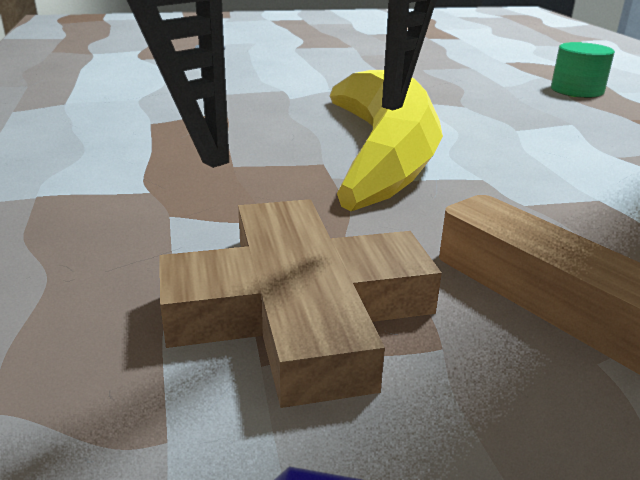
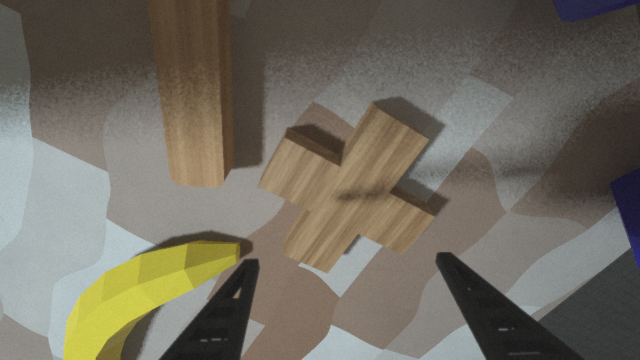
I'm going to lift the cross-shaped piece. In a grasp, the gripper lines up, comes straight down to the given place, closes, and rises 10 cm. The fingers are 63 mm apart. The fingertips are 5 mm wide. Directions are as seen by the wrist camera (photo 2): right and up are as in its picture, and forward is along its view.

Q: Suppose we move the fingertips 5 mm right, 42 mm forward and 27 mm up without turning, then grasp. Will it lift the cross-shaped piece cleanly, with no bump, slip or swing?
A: No.
